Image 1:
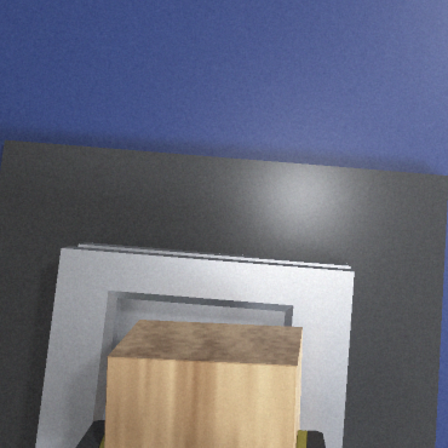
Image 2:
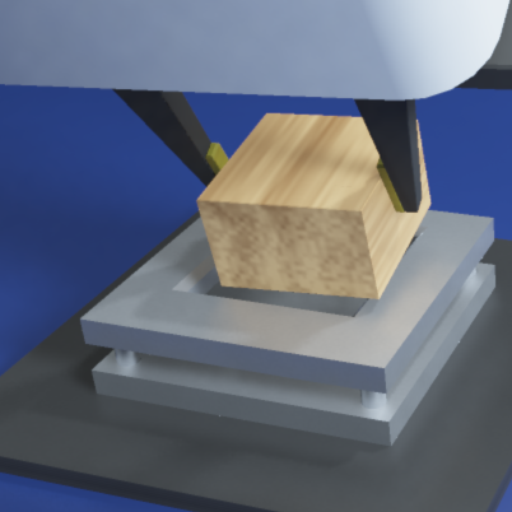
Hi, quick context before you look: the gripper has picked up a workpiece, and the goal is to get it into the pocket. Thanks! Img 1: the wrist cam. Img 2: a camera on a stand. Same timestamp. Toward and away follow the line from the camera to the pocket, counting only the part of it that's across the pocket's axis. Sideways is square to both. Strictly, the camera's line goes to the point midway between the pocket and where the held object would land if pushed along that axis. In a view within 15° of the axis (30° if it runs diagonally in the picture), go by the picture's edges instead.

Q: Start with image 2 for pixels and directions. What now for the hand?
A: Swing the workpiece's tail end 6° right and 6° away from the camera, pivoting on its leading end. Turn it 3° clockwise, as seen from its tail end. Shift the workpiece 5.6 mm left and 3.4 mm away from the camera. Then push it straight in.
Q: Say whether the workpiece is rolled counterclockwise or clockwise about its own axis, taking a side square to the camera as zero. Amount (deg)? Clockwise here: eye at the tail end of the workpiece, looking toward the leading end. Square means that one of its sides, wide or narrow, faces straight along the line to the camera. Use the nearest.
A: clockwise, 28°
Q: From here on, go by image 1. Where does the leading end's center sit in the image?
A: [218, 405]
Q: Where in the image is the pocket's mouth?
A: [191, 395]
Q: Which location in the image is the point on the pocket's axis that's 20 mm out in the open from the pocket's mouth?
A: [174, 425]
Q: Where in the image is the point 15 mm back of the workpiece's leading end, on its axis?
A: [205, 439]
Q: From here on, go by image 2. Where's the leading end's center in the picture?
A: [329, 244]
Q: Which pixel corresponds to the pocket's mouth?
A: [305, 257]
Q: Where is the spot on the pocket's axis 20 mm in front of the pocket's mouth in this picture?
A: [295, 174]
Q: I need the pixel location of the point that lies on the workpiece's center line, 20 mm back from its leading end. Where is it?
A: [312, 165]
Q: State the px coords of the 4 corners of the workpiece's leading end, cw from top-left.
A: [286, 195], [431, 204], [379, 299], [221, 286]
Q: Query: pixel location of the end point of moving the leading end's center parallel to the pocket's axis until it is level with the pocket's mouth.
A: [331, 261]
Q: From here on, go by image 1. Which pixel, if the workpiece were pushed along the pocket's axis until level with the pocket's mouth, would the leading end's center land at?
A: [220, 399]
